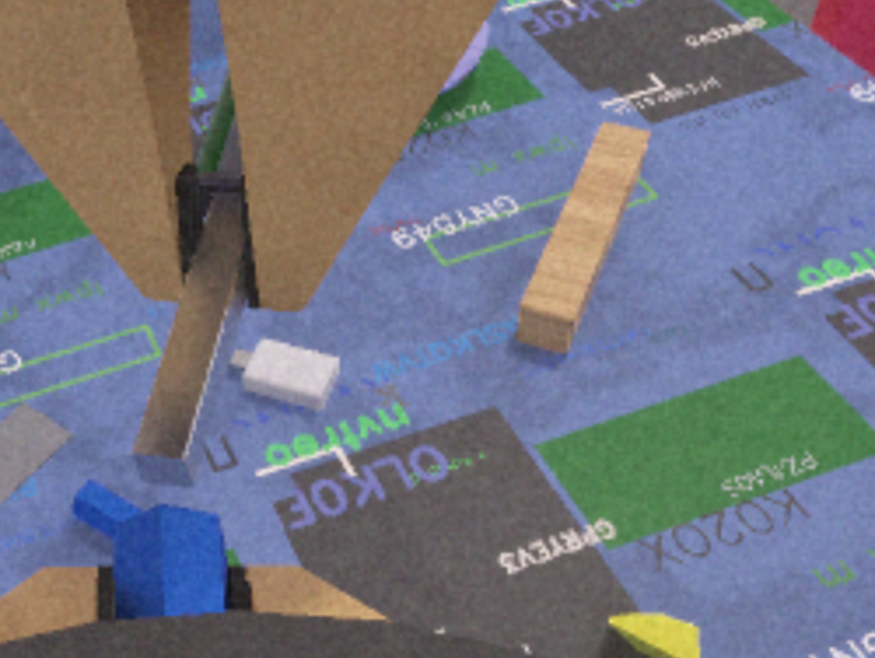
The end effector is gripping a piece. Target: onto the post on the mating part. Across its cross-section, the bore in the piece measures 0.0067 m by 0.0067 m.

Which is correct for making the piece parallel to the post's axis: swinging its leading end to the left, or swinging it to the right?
right
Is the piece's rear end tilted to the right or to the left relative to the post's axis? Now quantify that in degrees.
right, 16°
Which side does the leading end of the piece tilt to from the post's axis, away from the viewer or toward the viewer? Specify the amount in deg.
away, 6°
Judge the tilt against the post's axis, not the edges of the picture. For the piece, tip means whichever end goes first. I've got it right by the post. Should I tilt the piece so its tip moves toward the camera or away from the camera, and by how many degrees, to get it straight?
Tip toward the camera, 6°
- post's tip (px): (162, 470)
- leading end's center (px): (170, 532)
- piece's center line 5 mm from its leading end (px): (171, 574)
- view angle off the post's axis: 63°
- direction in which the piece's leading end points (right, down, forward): [-0.01, -0.78, 0.63]
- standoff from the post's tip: 6.9 mm
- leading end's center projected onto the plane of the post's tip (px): (185, 477)
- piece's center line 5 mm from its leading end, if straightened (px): (158, 574)
